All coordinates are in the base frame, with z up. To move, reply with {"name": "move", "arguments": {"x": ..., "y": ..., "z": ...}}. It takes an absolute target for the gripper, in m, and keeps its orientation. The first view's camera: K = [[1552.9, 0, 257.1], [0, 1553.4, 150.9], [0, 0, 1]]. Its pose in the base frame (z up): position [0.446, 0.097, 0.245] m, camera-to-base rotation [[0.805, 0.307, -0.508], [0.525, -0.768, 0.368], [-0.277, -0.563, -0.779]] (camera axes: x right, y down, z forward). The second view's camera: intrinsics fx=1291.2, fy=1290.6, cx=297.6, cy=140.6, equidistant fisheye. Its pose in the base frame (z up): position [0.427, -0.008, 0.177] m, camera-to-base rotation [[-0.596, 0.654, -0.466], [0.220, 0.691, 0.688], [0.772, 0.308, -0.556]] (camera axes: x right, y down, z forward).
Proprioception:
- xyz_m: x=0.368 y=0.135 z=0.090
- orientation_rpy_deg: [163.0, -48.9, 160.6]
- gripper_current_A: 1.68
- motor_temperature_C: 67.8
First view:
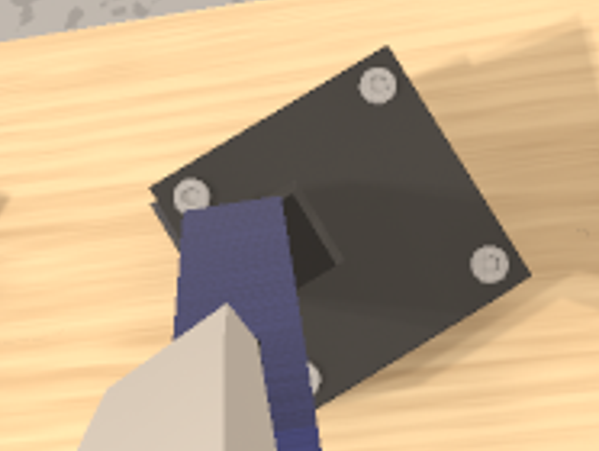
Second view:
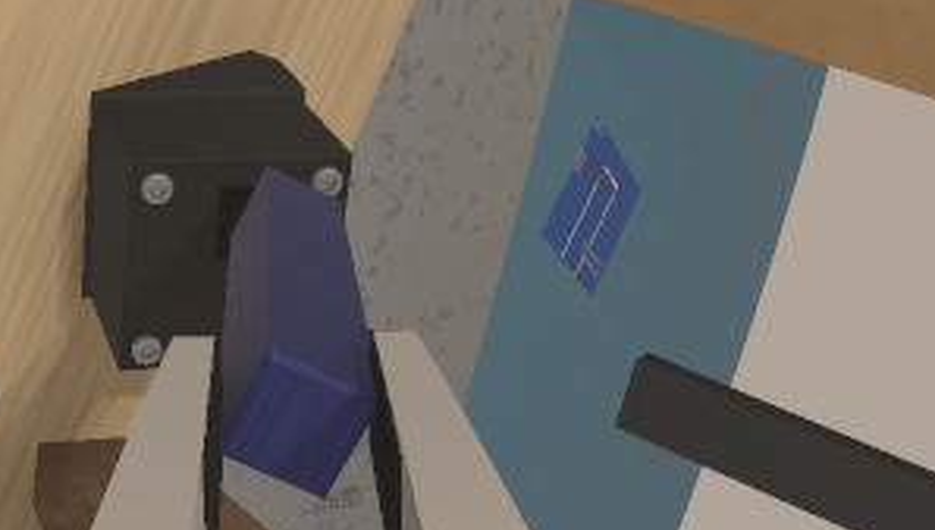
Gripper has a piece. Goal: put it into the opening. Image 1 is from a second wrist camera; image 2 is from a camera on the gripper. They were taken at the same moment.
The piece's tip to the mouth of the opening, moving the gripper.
{"name": "move", "arguments": {"x": 0.367, "y": 0.143, "z": 0.079}}
